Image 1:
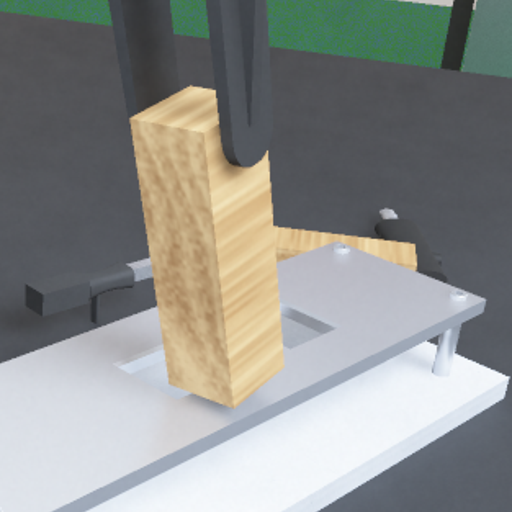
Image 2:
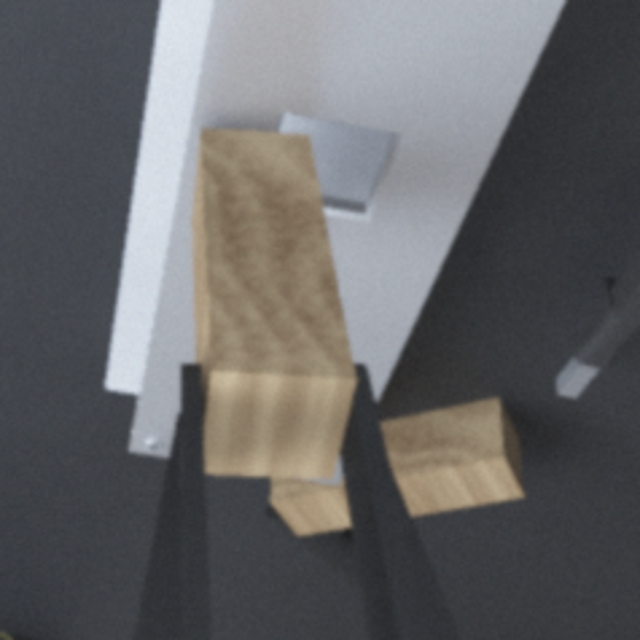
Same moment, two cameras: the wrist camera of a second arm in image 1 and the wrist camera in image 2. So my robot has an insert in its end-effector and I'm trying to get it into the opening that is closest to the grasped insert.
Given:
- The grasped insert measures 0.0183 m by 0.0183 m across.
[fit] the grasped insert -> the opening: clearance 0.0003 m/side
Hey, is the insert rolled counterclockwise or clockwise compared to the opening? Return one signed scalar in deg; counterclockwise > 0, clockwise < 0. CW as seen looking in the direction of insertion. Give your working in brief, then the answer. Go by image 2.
Across its leading end, its midline runs from (195, 175) to (301, 181)
Matched to the opening, that would run from (196, 171) to (301, 184)
So it's rolled about 4° counterclockwise
Answer: 4

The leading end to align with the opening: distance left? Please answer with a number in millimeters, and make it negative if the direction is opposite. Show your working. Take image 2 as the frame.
Leading end at (248, 178), opening at (326, 169)
Gap along the axis ≈ 2.8 mm
Pushed straight in, it lands at (249, 167)
Its miss has a component of 76.8 px left
Scale that way ≈ 5.83 px/mm
Offset = 76.8 / 5.83 = 13.2 mm
Answer: -13.2

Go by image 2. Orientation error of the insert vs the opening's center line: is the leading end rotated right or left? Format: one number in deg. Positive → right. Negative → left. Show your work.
Leading end at (248, 178)
50 mm back along its center line: (268, 369)
If it were straight, that would be at (226, 411)
The difference has a component of 40.3 px right
At about 7.1 px/mm, that's 40.3 / 7.1 = 5.7 mm
Its tail end leans asin(5.7 / 50) = 7° that way, so its leading end points left
Answer: -7

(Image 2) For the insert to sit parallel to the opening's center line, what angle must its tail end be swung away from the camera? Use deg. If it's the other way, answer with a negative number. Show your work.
If it were straight, the insert would be seen about 42° from end-on
It's seen about 32° from end-on
Its tail end leans 42 - 32 = 10° towards the camera, so its leading end points away from the camera
Answer: 10

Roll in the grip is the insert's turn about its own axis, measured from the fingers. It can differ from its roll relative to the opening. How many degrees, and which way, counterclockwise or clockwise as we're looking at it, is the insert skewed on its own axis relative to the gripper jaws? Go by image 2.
4 degrees clockwise

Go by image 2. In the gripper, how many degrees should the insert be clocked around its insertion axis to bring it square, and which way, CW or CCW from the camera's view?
4° CCW

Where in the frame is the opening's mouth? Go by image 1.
(176, 368)

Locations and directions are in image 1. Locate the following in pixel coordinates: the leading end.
(226, 375)

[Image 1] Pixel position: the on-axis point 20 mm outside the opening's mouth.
(183, 288)

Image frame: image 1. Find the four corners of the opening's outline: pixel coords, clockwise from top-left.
(117, 364), (175, 341), (234, 371), (176, 397)

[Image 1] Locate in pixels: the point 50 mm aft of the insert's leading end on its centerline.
(203, 165)

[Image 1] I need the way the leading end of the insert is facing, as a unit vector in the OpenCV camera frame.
[0.13, 0.81, 0.57]

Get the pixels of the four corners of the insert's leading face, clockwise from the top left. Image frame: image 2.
(200, 127), (309, 134), (294, 225), (191, 220)

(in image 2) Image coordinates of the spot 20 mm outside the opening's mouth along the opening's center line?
(323, 252)

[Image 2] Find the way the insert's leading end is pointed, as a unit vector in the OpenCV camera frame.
[0.00, -0.65, 0.76]

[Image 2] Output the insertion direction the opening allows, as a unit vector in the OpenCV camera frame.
[0.11, -0.78, 0.62]

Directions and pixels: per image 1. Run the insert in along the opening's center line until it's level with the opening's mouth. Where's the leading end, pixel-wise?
(225, 386)
